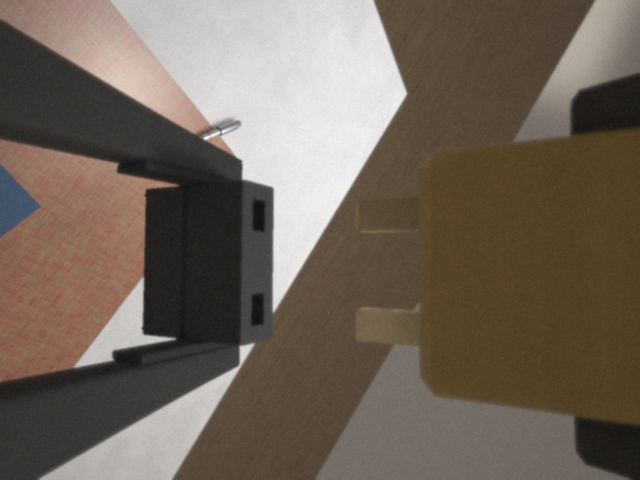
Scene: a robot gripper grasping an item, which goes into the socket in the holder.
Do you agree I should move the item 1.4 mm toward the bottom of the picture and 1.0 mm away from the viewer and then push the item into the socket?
Not yet. That move goes the wrong way. Shift the item 1.4 mm toward the top of the picture and 1.0 mm away from the viewer. Then guide it straight in.
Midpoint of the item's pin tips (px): (359, 269)
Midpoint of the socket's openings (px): (258, 262)
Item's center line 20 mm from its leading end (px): (459, 271)
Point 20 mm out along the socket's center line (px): (335, 263)
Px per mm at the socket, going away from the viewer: 2.4
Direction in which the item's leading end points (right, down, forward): [-0.89, 0.01, 0.46]
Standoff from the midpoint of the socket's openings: 25.8 mm
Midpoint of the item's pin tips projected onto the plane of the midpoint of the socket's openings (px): (255, 268)
